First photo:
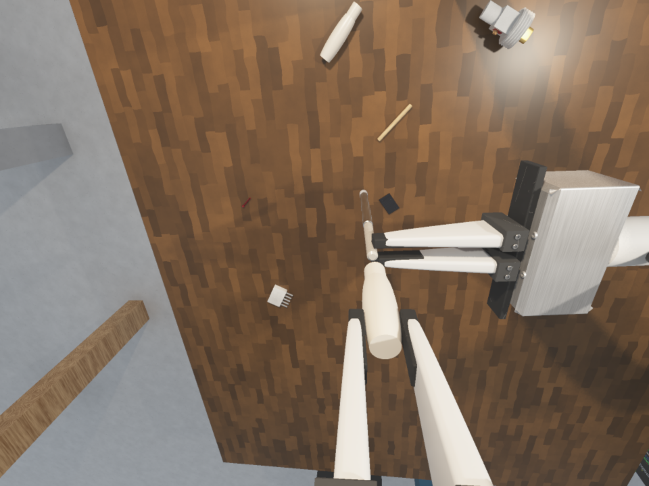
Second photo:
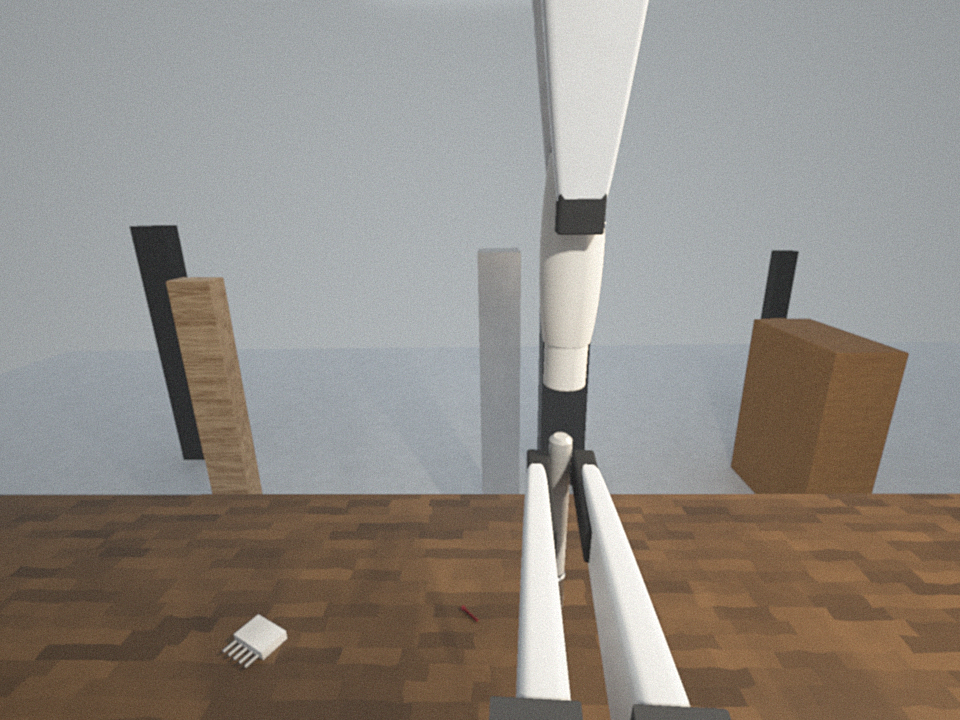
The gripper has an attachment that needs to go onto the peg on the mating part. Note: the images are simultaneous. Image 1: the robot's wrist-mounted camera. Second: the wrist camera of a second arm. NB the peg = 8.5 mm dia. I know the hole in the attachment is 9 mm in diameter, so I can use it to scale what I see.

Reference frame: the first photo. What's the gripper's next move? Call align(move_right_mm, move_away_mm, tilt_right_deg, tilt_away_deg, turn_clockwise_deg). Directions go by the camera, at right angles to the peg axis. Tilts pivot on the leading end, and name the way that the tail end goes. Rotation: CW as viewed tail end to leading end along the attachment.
align(0.0, 0.0, 0, 0, 0)
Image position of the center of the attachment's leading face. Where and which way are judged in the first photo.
(374, 270)
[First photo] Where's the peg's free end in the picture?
(372, 256)
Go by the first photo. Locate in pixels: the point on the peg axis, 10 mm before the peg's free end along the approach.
(373, 263)
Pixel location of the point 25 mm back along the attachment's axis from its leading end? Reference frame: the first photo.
(377, 290)
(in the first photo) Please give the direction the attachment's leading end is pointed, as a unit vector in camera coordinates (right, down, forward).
[0.07, -0.42, 0.90]
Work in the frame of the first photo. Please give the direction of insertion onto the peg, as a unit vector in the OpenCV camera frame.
[0.07, -0.42, 0.90]
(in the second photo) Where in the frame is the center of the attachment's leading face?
(563, 383)
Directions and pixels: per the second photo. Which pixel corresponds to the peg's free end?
(561, 435)
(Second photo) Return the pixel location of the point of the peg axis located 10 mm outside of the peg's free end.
(562, 411)
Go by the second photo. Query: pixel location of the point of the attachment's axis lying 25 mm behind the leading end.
(567, 315)
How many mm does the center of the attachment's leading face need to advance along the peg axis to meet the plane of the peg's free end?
21.5 mm
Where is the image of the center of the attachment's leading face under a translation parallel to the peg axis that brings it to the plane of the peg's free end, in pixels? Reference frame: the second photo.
(561, 435)
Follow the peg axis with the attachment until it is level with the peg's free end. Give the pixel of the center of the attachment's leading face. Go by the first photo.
(372, 256)
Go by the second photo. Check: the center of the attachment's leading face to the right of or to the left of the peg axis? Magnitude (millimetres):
0.0 mm
